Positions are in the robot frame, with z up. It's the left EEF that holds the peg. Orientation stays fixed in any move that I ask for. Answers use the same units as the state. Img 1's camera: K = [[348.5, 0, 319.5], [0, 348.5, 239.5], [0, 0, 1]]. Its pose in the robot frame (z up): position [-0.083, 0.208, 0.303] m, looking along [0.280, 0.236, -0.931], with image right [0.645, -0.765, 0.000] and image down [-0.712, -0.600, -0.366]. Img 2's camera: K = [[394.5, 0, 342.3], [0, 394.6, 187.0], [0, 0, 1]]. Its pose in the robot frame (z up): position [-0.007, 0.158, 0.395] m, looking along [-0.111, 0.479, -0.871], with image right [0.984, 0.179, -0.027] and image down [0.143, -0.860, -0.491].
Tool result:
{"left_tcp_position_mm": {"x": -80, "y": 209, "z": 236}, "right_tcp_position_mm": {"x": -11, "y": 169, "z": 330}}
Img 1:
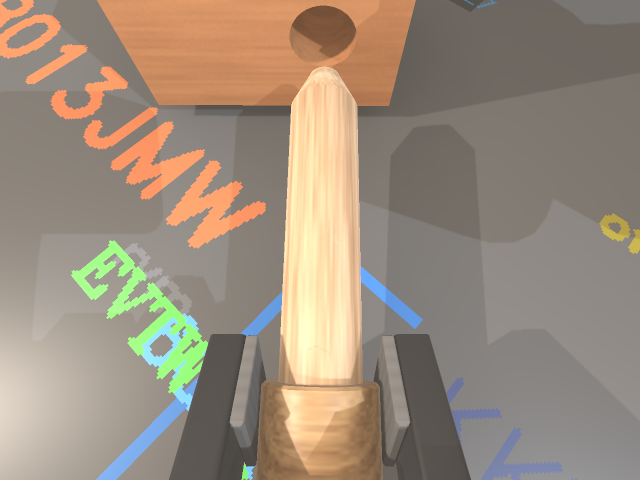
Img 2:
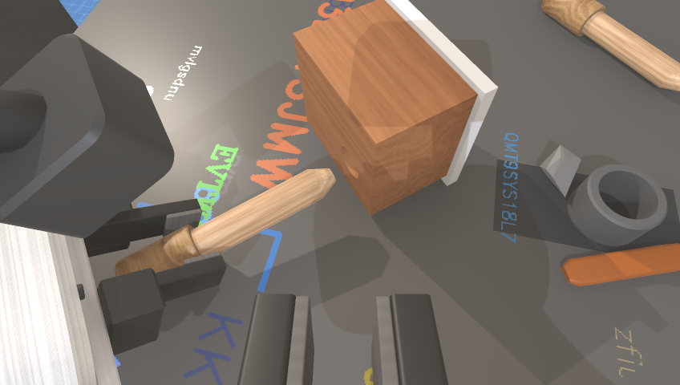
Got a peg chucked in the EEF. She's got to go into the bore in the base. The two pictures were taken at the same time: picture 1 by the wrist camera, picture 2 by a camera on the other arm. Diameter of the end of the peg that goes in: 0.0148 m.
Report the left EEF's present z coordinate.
236 mm
